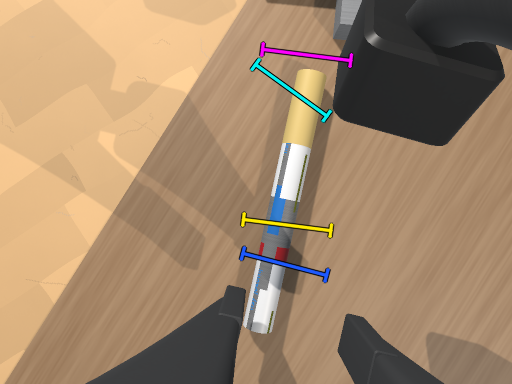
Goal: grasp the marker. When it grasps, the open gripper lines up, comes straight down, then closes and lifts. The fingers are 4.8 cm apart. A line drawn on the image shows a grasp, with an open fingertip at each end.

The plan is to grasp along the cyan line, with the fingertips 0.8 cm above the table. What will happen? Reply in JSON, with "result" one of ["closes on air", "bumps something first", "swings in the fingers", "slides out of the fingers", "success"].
{"result": "success"}
